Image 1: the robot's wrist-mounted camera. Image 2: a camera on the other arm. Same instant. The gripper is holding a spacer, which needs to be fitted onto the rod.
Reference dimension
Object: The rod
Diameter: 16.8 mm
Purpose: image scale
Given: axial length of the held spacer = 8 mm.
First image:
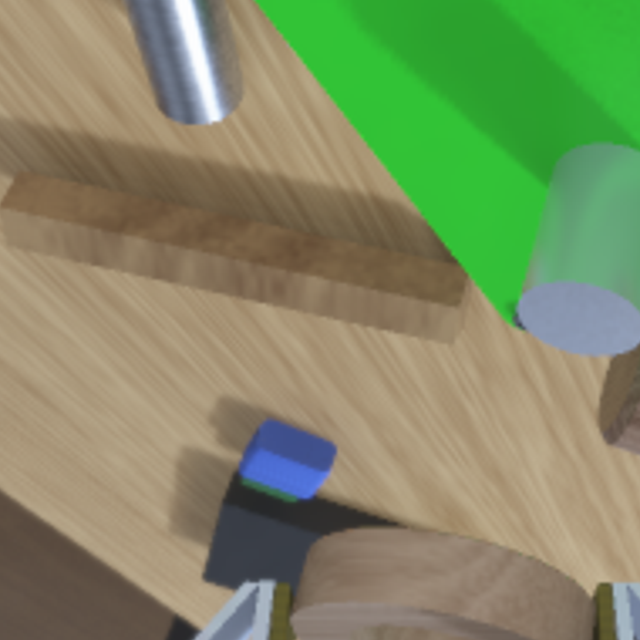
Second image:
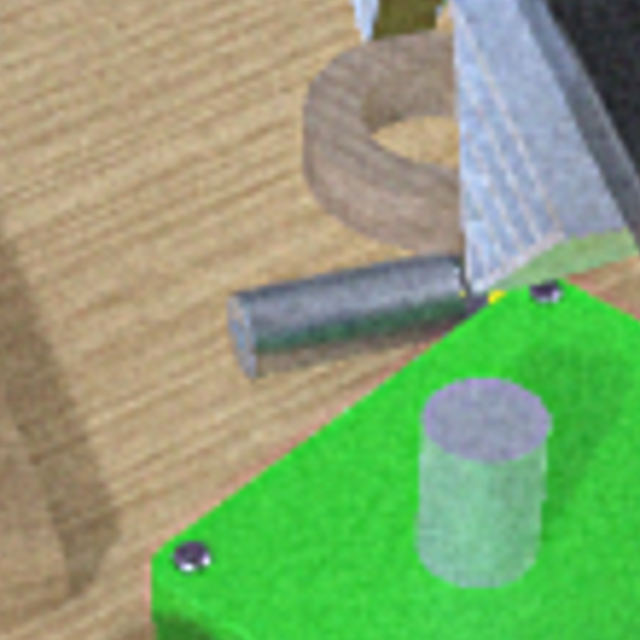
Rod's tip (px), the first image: (581, 320)
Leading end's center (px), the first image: (451, 586)
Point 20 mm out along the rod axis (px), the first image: (550, 458)
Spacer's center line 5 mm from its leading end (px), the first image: (442, 627)
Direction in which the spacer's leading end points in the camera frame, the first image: [0.18, -0.84, 0.50]
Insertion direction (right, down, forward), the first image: [0.23, -0.84, 0.50]
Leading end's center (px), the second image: (439, 167)
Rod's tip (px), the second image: (486, 419)
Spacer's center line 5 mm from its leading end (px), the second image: (441, 135)
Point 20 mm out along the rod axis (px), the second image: (494, 300)
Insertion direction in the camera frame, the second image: [-0.06, 0.78, 0.62]
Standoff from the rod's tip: 36 mm
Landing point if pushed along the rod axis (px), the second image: (427, 389)
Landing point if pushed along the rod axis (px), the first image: (517, 328)
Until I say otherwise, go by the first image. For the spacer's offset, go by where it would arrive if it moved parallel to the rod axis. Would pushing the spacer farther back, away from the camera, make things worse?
Yes
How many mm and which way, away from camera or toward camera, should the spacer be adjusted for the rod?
6 mm toward the camera.
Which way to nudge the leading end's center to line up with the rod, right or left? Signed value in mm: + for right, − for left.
8
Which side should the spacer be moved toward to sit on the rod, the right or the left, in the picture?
right
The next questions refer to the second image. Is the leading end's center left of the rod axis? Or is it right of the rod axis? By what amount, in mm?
8 mm left
